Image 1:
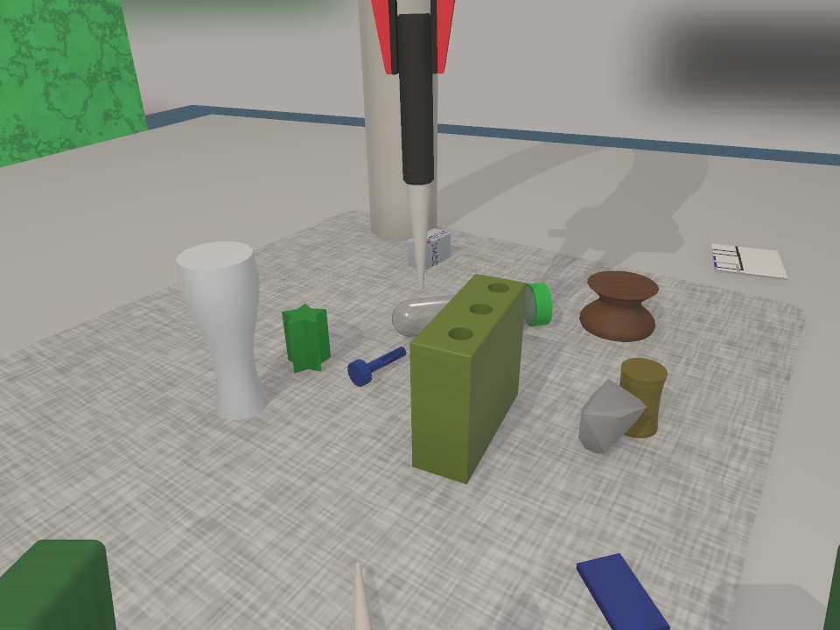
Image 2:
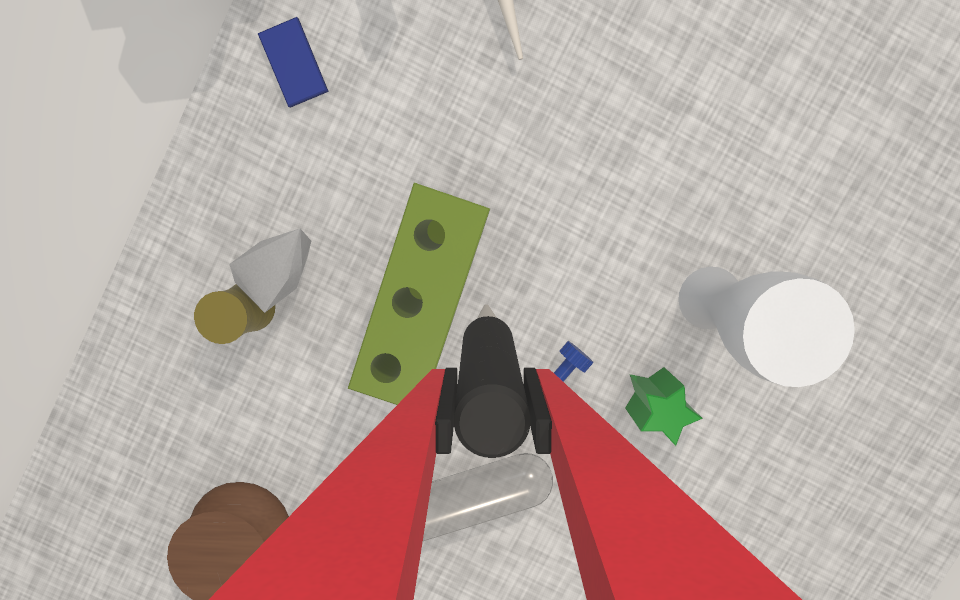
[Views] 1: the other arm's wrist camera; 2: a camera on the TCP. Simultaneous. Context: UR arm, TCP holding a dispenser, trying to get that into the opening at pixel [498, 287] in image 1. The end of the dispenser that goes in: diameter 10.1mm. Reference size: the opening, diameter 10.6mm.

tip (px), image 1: (421, 288)
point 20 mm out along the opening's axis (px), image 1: (500, 248)
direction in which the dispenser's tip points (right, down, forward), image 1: [0.02, 0.90, 0.44]
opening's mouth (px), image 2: (385, 368)
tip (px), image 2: (486, 307)
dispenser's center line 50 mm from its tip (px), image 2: (488, 341)
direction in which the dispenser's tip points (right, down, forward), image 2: [0.00, -0.16, 0.99]
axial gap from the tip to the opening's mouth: 8.7 mm
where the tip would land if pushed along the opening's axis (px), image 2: (486, 303)
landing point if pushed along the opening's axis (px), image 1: (421, 306)

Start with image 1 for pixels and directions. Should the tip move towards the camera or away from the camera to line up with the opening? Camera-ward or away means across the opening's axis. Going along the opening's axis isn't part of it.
away

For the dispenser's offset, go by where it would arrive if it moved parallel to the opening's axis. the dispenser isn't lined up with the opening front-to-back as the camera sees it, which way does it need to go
back, away from the camera

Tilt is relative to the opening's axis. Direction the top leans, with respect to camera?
Away from the camera.

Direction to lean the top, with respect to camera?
Toward the camera.

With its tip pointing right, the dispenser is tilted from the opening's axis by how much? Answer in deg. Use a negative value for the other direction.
0.9

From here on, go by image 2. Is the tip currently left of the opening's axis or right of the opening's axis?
right

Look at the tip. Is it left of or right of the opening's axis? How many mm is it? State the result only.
right, 34.6 mm

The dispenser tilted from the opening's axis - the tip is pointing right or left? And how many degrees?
left, 1.0 deg
